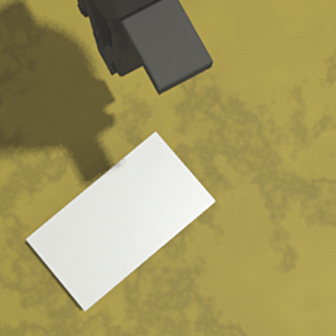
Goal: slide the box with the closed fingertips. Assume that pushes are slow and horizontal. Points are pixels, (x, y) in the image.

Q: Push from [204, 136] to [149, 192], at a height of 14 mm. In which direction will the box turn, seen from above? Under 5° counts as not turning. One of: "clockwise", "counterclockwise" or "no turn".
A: no turn
